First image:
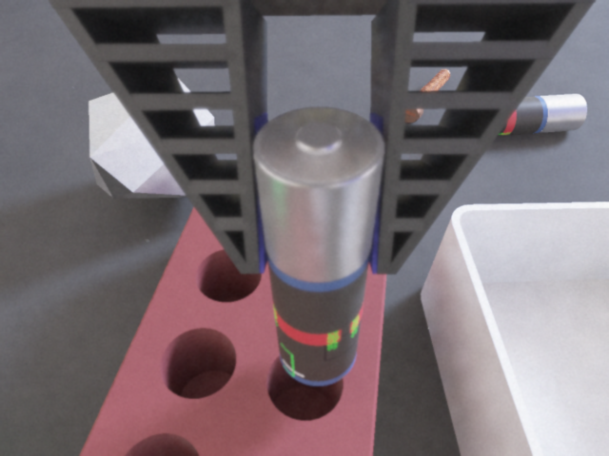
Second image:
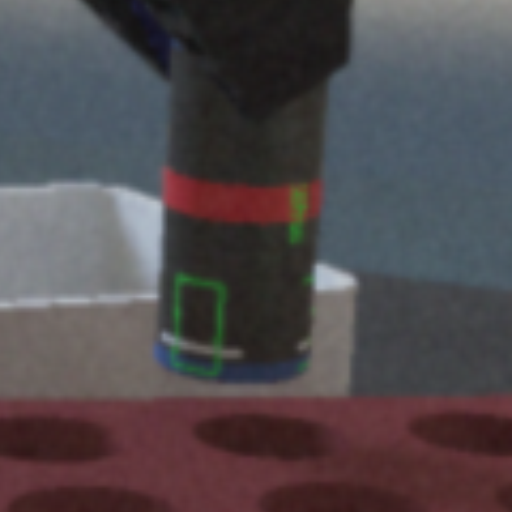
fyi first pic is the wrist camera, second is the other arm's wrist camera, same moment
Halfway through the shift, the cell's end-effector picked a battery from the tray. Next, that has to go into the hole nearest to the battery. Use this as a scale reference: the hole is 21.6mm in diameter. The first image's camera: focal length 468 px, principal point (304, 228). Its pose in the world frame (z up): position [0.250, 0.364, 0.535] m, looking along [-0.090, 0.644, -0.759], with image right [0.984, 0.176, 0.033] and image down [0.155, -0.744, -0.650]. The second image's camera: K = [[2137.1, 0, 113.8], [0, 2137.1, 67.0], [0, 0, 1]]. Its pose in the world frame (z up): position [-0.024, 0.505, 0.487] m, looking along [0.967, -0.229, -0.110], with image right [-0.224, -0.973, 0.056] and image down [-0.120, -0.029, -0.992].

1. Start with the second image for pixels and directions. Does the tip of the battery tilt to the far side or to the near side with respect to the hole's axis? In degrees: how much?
3° to the far side
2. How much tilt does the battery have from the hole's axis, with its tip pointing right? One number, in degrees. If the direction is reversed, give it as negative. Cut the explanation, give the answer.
0
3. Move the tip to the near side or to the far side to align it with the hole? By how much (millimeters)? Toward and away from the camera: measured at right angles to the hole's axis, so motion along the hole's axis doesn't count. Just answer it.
0.4 mm to the near side
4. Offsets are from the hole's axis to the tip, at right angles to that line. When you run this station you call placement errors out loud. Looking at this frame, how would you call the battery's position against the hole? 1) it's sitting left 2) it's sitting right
1
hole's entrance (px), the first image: (305, 381)
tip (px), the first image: (317, 349)
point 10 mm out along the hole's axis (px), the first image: (306, 366)
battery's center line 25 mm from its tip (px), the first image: (318, 297)
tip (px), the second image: (231, 362)
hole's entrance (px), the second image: (271, 436)
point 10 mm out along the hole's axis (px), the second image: (276, 363)
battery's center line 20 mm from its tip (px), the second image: (240, 217)
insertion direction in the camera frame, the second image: [-0.06, 0.99, 0.11]
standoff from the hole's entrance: 9.7 mm
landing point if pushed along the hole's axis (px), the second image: (227, 432)
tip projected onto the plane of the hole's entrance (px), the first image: (315, 364)
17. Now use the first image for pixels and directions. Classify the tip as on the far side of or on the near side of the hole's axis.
far side
